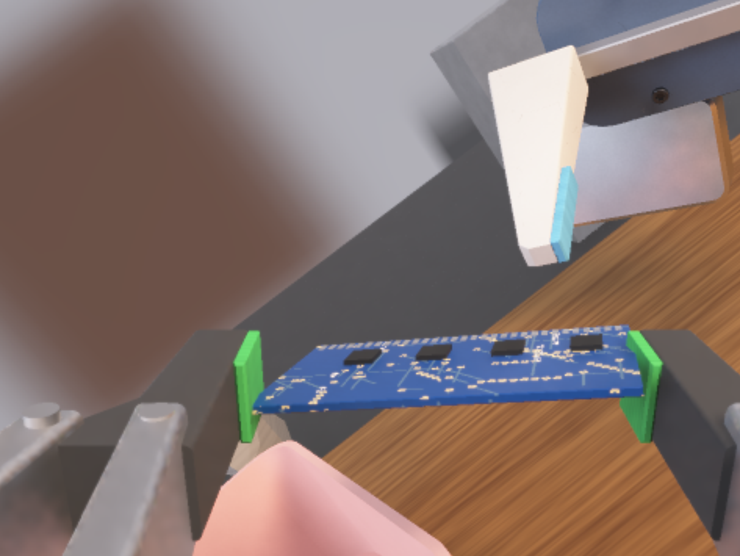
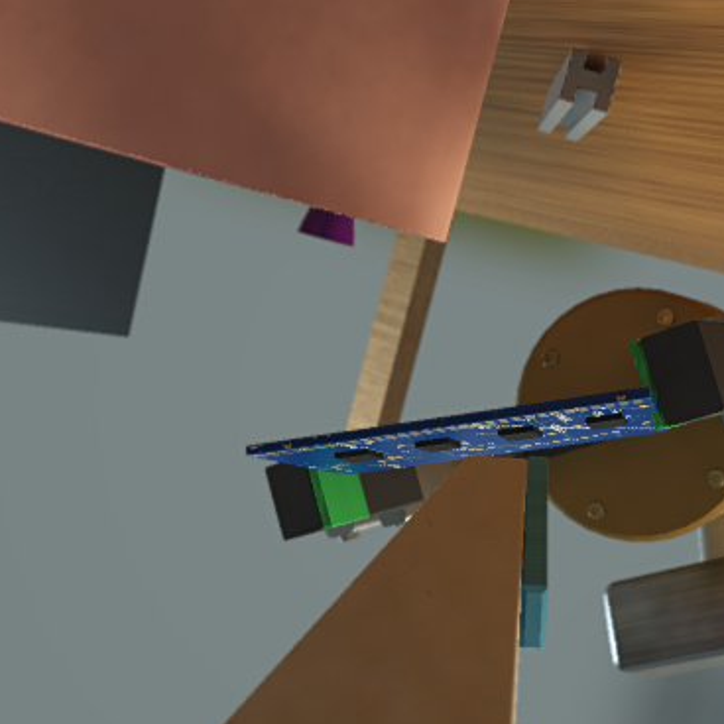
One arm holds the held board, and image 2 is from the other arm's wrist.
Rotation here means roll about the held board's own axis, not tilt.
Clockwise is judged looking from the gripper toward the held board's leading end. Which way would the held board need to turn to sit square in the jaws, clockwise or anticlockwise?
Clockwise

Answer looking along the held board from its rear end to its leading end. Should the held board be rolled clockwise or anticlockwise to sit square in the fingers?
Clockwise

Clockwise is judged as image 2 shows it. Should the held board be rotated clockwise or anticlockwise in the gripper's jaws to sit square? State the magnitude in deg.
Anticlockwise, 7°
